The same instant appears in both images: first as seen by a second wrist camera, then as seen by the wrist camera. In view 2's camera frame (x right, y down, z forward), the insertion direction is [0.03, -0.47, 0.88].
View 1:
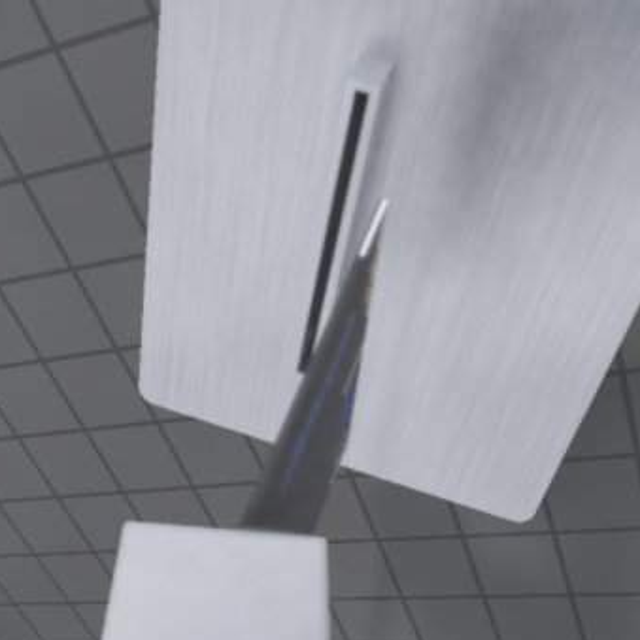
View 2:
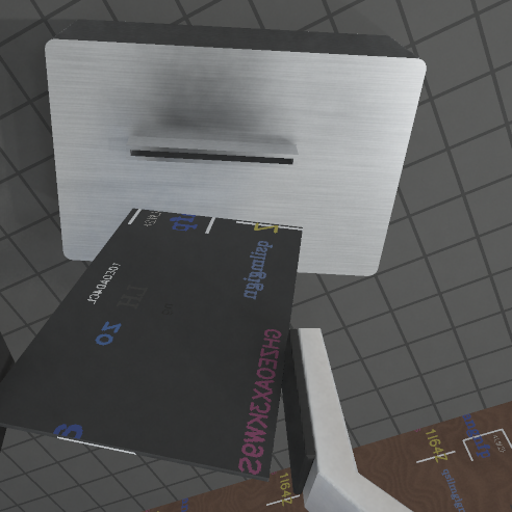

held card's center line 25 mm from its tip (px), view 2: (196, 261)
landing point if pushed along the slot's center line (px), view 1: (394, 258)
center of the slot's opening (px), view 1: (328, 249)
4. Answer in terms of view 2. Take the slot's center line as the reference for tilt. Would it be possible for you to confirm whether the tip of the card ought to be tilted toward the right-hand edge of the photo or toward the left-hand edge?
It ought to be tilted toward the left-hand edge.
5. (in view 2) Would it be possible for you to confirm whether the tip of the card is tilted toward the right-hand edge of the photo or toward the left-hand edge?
It is tilted toward the right-hand edge.
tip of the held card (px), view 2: (215, 218)
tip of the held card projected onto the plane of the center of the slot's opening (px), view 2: (215, 186)
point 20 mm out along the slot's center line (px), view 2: (210, 183)
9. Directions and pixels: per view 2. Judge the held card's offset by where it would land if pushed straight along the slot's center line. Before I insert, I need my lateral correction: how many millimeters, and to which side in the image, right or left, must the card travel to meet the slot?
1.7 mm, left
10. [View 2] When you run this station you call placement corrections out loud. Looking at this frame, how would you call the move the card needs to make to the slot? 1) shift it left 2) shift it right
1
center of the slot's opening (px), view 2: (211, 157)
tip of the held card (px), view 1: (362, 339)
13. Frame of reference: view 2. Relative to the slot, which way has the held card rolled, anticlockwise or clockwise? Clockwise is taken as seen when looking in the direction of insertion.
anticlockwise
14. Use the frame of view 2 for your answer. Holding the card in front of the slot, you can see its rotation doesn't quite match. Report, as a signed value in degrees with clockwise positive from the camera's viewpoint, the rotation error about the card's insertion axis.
-3 degrees
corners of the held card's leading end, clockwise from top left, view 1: (379, 206), (386, 208), (348, 438), (343, 437)
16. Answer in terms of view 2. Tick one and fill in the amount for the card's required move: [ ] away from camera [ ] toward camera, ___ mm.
Toward camera, 11.0 mm
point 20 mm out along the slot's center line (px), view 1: (294, 318)
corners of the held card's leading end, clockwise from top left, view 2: (137, 208), (298, 226), (298, 229), (137, 210)
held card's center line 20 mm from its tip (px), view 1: (319, 444)
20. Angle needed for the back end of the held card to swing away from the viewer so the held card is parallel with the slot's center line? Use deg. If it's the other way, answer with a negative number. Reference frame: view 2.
1
